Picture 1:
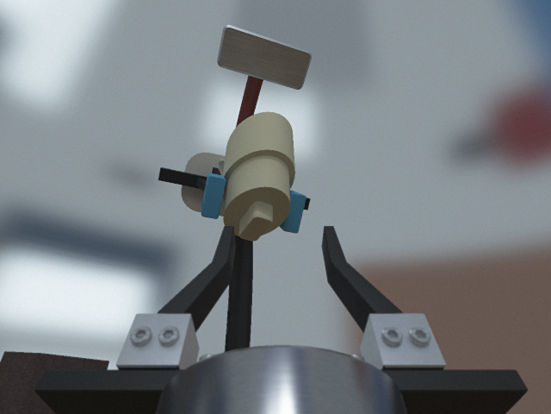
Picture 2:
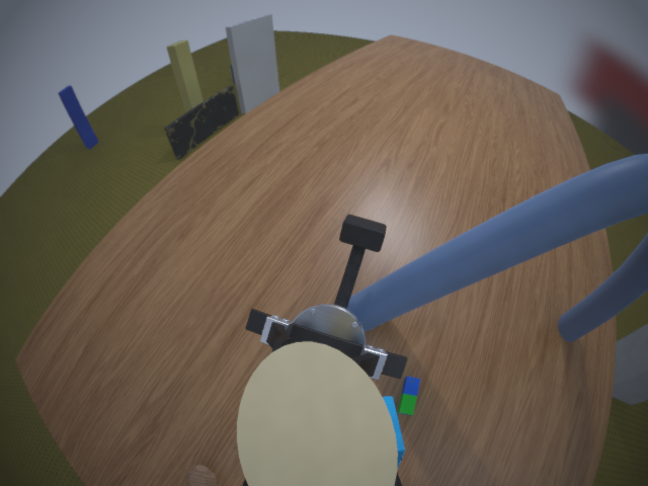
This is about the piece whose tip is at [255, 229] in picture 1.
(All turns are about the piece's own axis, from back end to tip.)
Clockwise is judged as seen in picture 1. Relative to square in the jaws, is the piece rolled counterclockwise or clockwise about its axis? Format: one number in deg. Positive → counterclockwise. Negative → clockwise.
-10

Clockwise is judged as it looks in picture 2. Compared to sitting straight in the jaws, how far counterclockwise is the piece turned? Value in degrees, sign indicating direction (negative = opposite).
10

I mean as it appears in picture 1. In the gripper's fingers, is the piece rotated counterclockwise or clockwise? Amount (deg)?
10° clockwise
